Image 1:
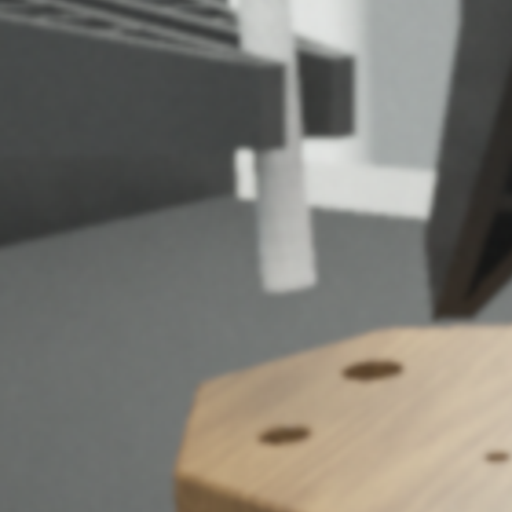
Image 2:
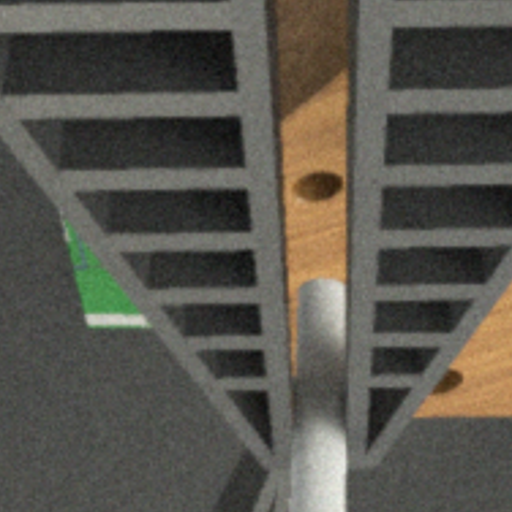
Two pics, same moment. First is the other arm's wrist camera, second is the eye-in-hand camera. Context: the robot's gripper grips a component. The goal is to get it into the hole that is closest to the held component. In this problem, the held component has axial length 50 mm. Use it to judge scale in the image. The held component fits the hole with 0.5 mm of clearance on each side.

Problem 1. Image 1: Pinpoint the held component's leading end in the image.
[289, 284]

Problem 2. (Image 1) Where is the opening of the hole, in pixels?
[283, 434]

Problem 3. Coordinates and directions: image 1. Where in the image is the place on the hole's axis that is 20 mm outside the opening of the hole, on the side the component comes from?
[277, 283]

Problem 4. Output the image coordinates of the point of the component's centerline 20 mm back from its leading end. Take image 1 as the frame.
[275, 126]

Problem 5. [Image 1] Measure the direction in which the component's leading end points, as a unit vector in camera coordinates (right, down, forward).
[0.10, 0.98, 0.20]

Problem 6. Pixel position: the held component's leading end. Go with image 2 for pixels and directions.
[322, 290]

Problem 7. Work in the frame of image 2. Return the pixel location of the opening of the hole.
[318, 188]

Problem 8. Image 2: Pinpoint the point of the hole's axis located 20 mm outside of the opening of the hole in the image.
[317, 284]

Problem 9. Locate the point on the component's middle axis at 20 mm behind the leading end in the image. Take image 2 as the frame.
[319, 393]

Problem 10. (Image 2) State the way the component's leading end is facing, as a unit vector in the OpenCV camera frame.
[0.01, -0.81, 0.59]

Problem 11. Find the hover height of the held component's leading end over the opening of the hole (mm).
19.9

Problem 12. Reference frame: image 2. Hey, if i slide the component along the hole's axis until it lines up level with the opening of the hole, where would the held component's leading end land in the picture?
[322, 195]

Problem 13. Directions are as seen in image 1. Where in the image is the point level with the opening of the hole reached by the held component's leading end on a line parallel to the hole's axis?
[295, 435]

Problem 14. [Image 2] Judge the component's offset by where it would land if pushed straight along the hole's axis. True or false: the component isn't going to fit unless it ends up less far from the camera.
True

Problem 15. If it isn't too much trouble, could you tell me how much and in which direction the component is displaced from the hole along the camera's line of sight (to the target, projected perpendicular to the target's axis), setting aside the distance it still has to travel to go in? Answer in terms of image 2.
1.5 mm away from the camera

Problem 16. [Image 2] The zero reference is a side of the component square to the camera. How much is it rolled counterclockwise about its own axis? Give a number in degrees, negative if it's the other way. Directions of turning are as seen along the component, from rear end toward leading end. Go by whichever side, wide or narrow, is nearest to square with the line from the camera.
1

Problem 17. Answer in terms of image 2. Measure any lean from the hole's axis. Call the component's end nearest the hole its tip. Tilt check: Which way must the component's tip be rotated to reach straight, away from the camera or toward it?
The tip must be rotated 3° toward the camera.

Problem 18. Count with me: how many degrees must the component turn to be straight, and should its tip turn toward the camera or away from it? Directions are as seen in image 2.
3 degrees, toward the camera.

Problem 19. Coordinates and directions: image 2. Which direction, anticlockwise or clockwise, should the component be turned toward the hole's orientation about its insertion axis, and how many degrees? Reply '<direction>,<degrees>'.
anticlockwise,23

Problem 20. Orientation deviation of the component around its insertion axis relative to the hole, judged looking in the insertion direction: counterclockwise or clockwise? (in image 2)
clockwise

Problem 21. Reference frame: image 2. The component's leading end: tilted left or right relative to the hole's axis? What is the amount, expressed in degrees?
1 degree right
